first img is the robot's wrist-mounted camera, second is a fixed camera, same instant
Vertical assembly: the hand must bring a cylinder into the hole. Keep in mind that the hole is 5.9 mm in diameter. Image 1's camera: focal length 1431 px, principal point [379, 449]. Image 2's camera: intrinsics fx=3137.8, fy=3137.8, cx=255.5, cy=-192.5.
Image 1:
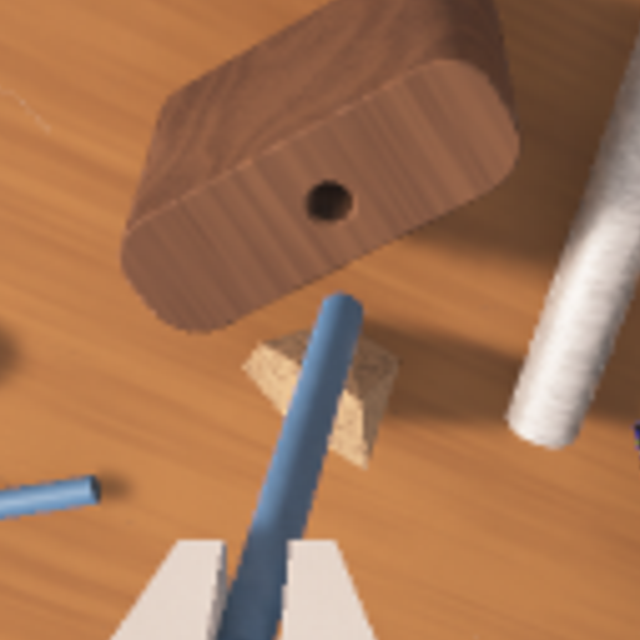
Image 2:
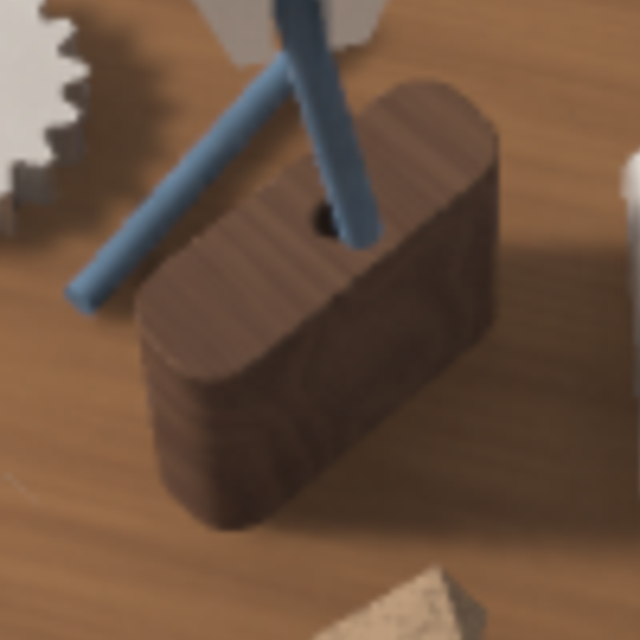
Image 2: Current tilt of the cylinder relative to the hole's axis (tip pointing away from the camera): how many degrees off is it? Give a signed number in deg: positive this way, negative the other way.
1
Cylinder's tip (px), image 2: [361, 230]
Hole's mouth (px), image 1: [331, 204]
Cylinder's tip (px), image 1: [342, 311]
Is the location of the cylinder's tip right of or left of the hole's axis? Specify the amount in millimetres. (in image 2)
Right, 3.4 mm
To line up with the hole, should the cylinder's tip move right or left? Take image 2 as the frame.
Left
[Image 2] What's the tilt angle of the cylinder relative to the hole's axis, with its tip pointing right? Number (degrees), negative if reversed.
7
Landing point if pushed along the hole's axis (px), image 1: [344, 267]
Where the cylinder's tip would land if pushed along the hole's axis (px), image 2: [363, 275]
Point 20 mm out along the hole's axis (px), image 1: [326, 279]
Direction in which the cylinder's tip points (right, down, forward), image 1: [0.13, -0.60, 0.79]
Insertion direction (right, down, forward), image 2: [0.05, 0.63, 0.77]
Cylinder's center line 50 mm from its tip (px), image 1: [268, 560]
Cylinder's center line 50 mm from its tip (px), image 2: [299, 21]
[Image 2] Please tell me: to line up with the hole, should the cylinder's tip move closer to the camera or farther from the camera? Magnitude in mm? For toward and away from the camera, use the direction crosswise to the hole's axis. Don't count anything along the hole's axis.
Farther, 9.2 mm
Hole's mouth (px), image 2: [335, 218]
